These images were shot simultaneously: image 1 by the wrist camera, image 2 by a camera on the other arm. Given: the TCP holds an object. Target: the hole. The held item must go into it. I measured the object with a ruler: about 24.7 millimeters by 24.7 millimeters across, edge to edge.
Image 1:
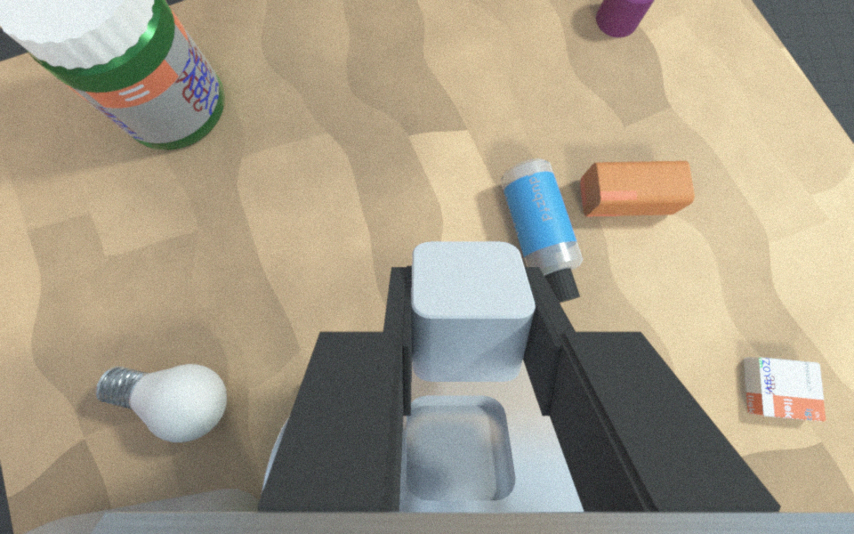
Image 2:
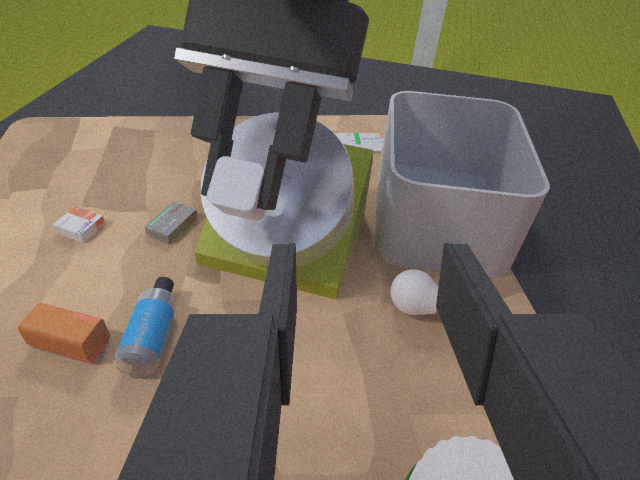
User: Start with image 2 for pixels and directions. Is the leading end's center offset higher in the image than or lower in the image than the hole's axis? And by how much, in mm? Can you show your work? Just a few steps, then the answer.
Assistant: Leading end at [246, 195], hole at [265, 191]
Gap along the axis ≈ 28.0 mm
Pushed straight in, it lands at [258, 212]
Its miss has a component of 20.7 px down in the image
Scale that way ≈ 1.6 px/mm
Offset = 20.7 / 1.6 = 12.9 mm
Answer: 12.9 mm lower

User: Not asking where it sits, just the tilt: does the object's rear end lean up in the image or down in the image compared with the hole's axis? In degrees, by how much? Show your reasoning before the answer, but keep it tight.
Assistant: Leading end at [246, 195]
20 mm back along its center line: [235, 183]
If it were straight, that would be at [236, 180]
The difference has a component of 3.2 px down in the image
At about 1.92 px/mm, that's 3.2 / 1.92 = 1.7 mm
Its rear end leans asin(1.7 / 20) = 5° that way, so its leading end points up in the image
Answer: 5° down

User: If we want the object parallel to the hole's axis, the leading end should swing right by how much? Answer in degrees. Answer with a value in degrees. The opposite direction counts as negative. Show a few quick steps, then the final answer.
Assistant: Leading end at [246, 195]
20 mm back along its center line: [235, 183]
If it were straight, that would be at [236, 180]
The difference has a component of 0.9 px left
At about 2.02 px/mm, that's 0.9 / 2.02 = 0.4 mm
Its rear end leans asin(0.4 / 20) = 1° that way, so its leading end points right
Answer: -1
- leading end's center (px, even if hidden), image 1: [463, 340]
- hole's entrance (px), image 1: [458, 443]
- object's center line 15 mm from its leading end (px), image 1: [467, 295]
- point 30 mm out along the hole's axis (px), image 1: [466, 385]
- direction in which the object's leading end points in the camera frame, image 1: [0.00, 0.77, 0.63]
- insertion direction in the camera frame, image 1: [0.00, 0.71, 0.70]
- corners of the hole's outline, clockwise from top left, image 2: [250, 165], [294, 174], [281, 218], [236, 208]
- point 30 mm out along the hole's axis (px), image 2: [254, 170]
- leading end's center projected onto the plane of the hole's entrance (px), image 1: [456, 397]
